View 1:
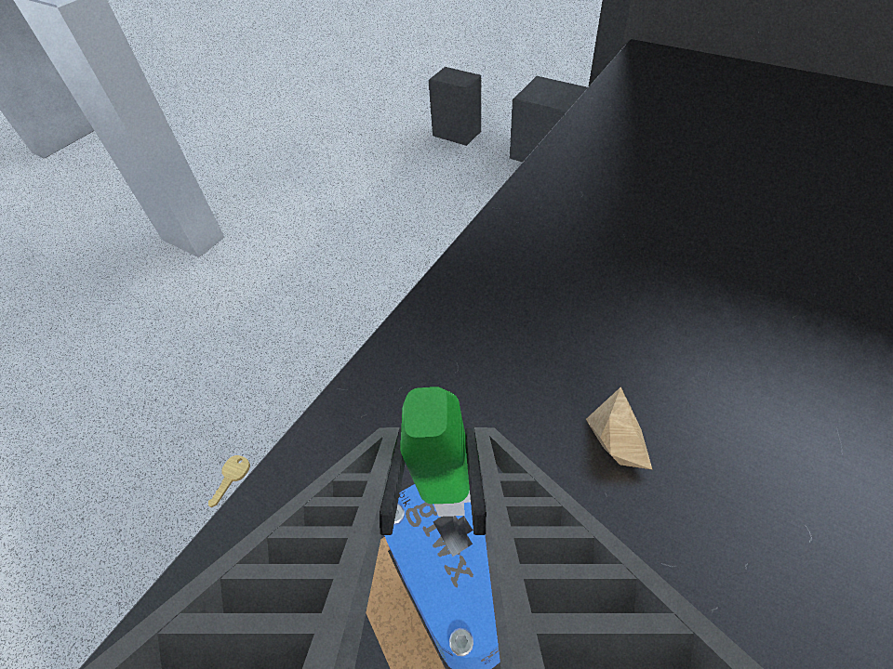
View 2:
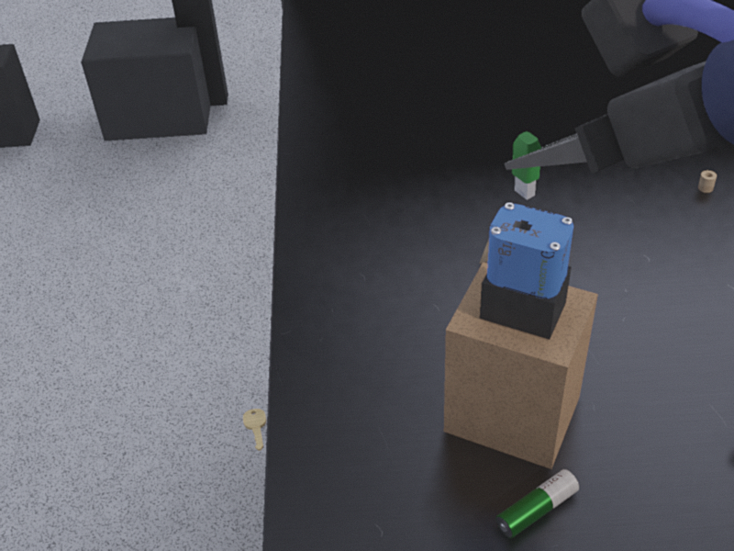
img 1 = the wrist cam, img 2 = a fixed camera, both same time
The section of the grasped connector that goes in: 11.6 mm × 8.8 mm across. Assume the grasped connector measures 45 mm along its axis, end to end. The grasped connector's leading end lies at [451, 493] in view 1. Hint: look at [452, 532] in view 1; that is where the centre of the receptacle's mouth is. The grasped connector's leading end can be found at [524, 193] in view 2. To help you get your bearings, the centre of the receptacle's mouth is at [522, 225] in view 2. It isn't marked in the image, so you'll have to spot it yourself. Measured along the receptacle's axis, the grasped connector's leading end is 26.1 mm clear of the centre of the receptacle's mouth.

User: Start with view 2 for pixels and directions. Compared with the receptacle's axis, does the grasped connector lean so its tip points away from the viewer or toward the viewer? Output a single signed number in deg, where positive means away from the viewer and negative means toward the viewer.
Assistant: +4

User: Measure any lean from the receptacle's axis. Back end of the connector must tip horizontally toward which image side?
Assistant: Right

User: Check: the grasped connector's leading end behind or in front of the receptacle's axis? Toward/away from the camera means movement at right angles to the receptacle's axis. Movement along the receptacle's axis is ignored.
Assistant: Behind

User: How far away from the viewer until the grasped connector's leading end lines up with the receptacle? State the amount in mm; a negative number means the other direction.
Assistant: -1.7

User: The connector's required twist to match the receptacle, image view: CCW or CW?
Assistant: CCW
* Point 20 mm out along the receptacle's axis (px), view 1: [449, 508]
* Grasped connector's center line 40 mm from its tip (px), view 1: [429, 422]
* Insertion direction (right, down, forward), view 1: [0.05, 0.62, 0.78]
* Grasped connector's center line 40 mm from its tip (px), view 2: [527, 144]
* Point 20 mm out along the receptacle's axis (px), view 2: [524, 202]
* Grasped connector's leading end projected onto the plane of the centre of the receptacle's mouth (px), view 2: [521, 224]
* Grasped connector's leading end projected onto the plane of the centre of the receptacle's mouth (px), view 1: [455, 527]
